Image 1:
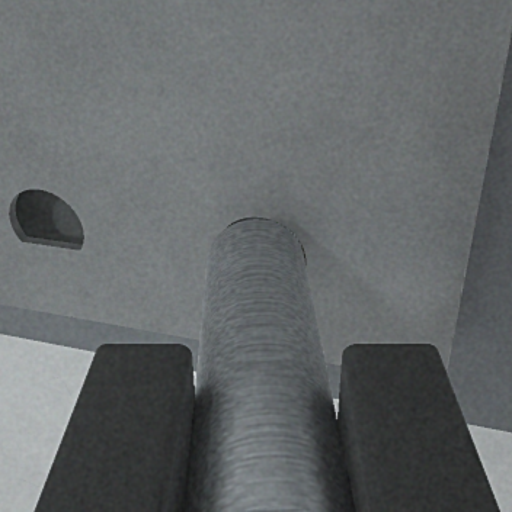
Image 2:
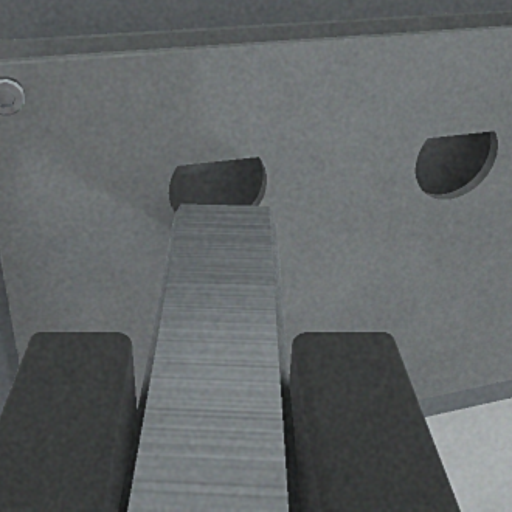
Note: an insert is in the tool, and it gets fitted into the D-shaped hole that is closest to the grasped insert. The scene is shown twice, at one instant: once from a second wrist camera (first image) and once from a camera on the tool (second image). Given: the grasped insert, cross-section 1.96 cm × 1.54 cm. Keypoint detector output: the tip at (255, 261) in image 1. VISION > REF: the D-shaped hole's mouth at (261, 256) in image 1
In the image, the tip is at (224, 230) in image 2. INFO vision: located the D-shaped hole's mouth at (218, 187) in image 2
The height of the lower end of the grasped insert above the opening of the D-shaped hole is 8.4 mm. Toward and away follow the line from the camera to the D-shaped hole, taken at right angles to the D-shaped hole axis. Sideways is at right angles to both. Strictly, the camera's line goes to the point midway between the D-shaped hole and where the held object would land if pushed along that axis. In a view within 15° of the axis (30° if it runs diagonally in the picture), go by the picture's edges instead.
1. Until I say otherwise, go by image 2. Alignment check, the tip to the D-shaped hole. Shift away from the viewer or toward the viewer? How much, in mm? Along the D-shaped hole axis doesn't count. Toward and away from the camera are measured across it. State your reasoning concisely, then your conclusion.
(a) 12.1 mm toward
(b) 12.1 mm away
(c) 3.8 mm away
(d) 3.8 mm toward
Image 2: tip at (224, 230), D-shaped hole at (218, 187)
Image 1: tip at (255, 261), D-shaped hole at (261, 256)
Let g be the gap along the axis, d the offset away from image 2's camera, and s the offset to the right in image 2
s ≈ -2.7 mm
In image 2 it looks 7.5 mm out along the axis: 0.53 g + 0.85 d + 0.02 s = 7.5
In image 1 it looks 1.4 mm out along the axis: 0.61 g - 0.57 d + 0.55 s = 1.4
Solving: g = 8.2 mm, d = 3.8 mm
Answer: d

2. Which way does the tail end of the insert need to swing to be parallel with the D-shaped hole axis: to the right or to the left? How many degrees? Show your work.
Tip at (224, 230)
50 mm back along its center line: (211, 488)
If it were straight, that would be at (339, 463)
The difference has a component of 125.8 px to the left
At about 8.91 px/mm, that's 125.8 / 8.91 = 14.1 mm
Its tail end leans asin(14.1 / 50) = 16° that way, so its tip points to the right
Answer: Right, 16 degrees
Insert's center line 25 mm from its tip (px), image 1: (260, 346)
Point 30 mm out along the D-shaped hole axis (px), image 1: (217, 354)
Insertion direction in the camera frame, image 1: [0.24, -0.43, 0.87]
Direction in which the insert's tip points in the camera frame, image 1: [-0.05, -0.40, 0.92]
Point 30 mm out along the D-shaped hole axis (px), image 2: (268, 278)
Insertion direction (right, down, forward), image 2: [-0.24, -0.40, 0.88]
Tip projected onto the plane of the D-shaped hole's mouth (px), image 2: (213, 208)
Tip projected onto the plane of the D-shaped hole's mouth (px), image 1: (265, 239)

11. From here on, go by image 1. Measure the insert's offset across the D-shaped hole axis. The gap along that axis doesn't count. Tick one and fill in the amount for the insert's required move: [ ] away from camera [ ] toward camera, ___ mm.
Away from camera, 4.6 mm

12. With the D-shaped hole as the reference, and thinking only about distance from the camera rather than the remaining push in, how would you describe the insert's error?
Closer to the camera than the target
